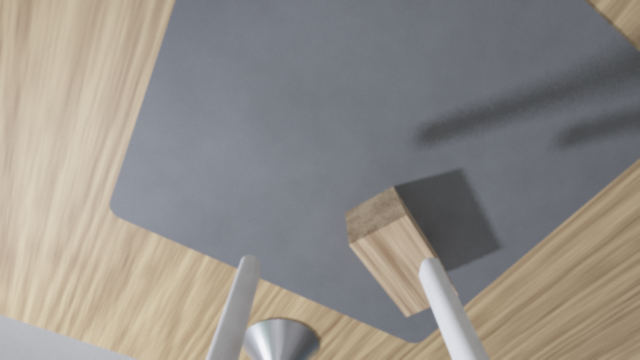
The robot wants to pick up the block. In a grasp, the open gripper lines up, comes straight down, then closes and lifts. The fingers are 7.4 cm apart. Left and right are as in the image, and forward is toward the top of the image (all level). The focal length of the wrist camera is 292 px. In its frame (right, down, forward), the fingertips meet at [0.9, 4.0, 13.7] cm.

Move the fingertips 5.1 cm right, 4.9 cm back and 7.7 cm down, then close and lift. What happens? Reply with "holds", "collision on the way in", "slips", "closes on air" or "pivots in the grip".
holds
